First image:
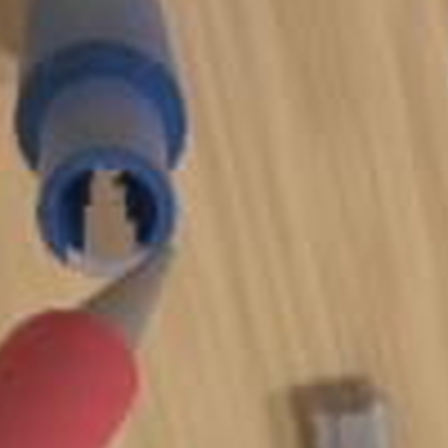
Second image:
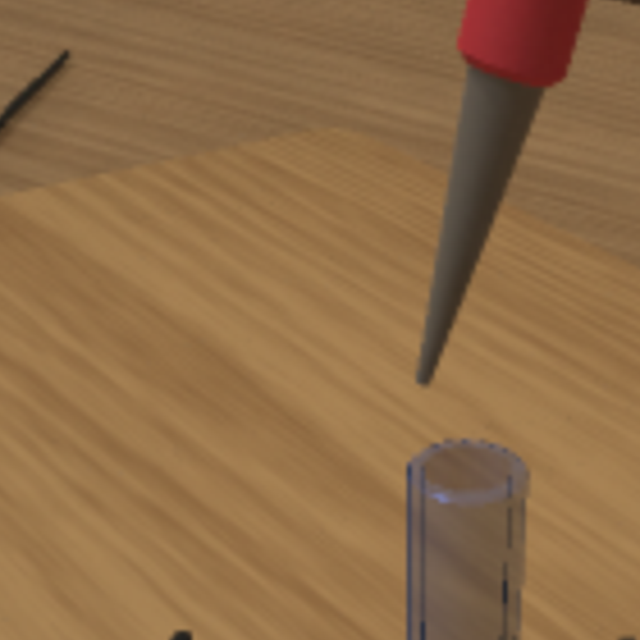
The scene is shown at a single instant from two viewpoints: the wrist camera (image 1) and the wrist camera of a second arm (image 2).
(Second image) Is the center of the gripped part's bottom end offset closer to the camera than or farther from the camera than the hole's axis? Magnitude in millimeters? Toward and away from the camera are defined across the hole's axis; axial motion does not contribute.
1.9 mm closer
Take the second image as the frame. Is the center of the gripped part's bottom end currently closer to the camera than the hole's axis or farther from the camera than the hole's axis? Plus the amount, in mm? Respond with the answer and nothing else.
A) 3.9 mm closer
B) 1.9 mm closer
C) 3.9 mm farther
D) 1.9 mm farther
B
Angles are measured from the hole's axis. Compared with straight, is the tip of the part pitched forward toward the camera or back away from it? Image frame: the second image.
The tip is pitched forward toward the camera.
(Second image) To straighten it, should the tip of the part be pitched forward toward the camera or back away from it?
The tip should be pitched back away from the camera.
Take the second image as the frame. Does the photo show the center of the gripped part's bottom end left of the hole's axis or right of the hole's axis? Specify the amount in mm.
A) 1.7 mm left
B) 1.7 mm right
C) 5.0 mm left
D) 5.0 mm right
C
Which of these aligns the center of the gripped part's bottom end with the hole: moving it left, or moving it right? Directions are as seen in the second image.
Right
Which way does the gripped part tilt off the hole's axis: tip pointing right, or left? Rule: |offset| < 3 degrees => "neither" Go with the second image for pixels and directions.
Left
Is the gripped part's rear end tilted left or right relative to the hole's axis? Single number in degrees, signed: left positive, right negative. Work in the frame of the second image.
-14
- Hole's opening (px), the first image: [107, 214]
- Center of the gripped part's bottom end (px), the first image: [167, 252]
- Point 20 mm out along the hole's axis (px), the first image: [110, 276]
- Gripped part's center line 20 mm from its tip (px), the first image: [114, 318]
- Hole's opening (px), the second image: [467, 468]
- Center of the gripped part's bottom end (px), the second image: [422, 382]
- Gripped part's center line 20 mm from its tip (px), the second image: [472, 202]
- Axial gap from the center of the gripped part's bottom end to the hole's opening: 11.6 mm
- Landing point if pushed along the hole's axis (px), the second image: [421, 477]
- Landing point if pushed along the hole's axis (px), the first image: [162, 218]
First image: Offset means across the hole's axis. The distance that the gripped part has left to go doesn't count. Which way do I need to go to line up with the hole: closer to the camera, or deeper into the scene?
Closer to the camera.
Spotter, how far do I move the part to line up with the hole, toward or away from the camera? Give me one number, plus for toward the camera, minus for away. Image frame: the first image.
+0.9 mm
